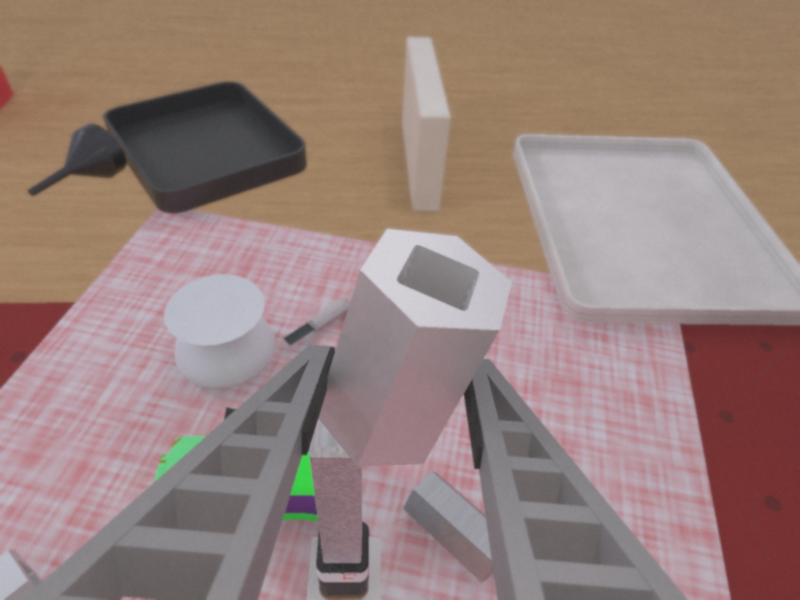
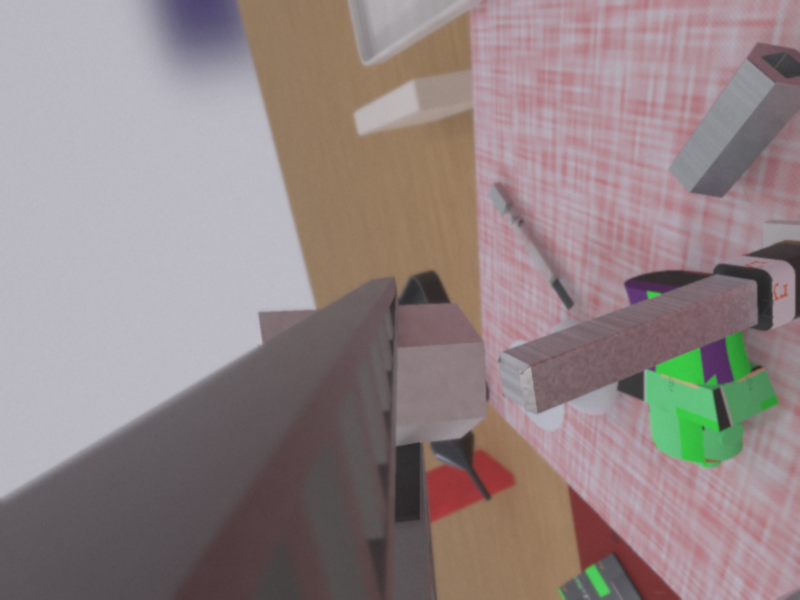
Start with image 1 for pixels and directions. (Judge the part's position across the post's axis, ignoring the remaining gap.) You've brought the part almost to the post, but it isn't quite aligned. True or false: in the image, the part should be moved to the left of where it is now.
True
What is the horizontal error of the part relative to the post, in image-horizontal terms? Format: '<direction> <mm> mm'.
right 10.3 mm
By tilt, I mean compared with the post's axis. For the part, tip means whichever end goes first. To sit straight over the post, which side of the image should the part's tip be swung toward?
Right
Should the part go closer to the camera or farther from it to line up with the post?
Farther
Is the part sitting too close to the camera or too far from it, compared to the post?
Too close
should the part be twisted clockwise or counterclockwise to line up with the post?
counterclockwise
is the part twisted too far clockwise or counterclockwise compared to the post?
clockwise
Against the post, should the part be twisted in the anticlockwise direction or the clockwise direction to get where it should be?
anticlockwise
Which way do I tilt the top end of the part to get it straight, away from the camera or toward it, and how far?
Toward the camera, 3.6 degrees
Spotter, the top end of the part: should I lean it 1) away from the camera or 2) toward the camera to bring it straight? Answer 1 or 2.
2
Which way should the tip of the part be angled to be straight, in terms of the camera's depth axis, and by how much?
Away from the camera, 3.6°
